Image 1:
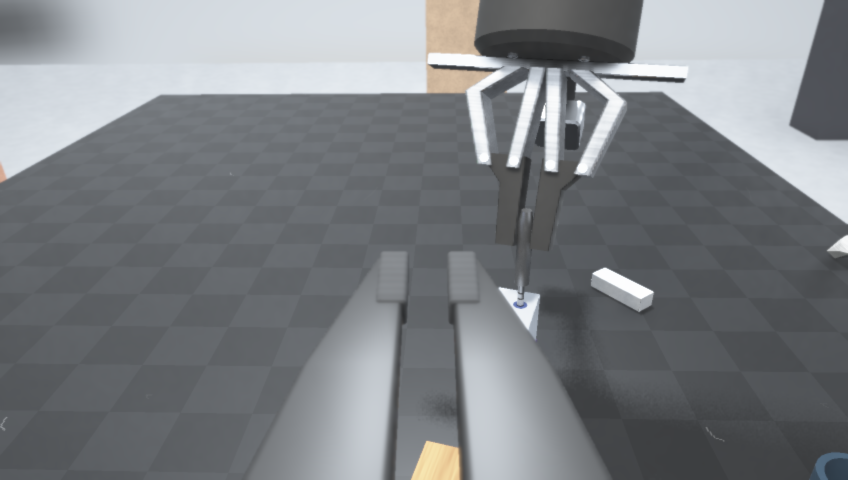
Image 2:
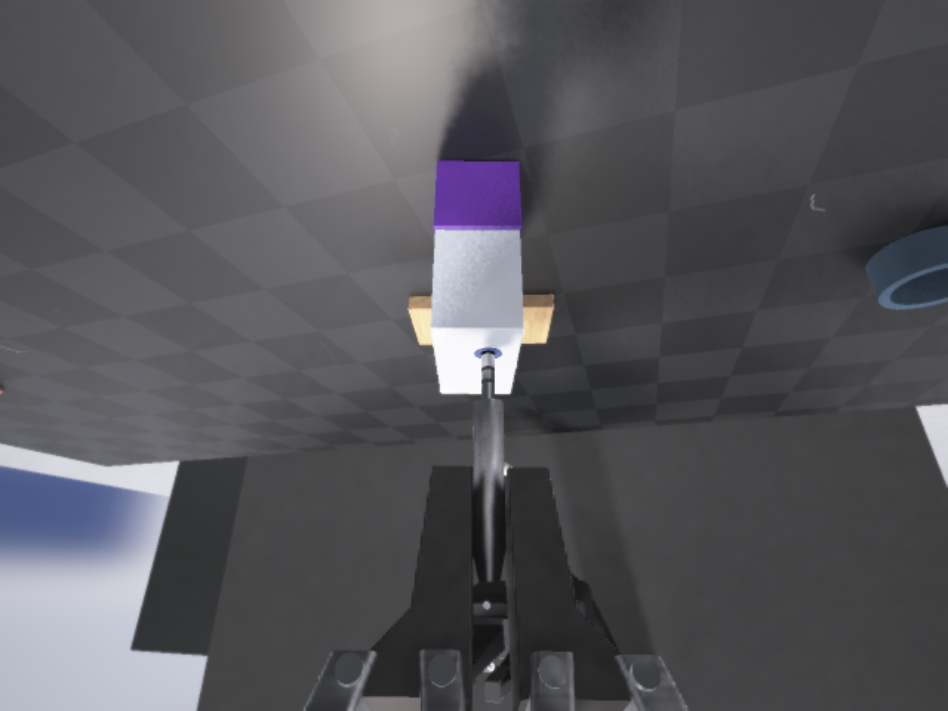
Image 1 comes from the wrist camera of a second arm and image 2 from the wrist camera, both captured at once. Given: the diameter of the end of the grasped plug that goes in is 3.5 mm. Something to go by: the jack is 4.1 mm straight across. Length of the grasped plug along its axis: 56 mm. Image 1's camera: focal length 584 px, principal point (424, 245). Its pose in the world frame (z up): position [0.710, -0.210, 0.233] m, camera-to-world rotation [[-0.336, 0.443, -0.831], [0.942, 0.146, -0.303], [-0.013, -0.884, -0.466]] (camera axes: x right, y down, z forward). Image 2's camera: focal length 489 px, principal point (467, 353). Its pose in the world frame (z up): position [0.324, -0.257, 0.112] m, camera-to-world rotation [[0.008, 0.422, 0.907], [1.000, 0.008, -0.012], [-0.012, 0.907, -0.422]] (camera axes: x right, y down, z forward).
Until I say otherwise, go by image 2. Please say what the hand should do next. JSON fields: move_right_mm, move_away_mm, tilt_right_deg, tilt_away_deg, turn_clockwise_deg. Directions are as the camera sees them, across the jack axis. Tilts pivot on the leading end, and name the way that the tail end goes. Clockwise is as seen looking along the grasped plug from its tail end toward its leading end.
{"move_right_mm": 0.0, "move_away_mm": -0.2, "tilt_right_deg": 0, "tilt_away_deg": 0, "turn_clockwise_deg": 0}
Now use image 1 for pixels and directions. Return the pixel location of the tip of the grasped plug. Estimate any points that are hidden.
(520, 304)
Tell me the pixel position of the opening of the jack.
(520, 304)
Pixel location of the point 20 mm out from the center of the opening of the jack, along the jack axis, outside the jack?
(522, 272)
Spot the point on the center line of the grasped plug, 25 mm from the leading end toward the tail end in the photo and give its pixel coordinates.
(522, 264)
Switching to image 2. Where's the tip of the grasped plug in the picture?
(488, 354)
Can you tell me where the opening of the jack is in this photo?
(488, 353)
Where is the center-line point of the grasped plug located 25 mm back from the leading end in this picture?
(488, 445)
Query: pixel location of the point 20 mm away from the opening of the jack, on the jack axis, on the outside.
(488, 424)
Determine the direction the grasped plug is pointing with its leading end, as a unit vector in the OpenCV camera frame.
[0.01, -0.91, 0.42]
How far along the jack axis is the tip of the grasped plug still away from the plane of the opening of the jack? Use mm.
0 mm
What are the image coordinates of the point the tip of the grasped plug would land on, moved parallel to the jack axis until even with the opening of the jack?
(488, 353)
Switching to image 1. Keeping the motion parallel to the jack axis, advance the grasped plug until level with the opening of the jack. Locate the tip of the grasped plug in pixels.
(520, 305)
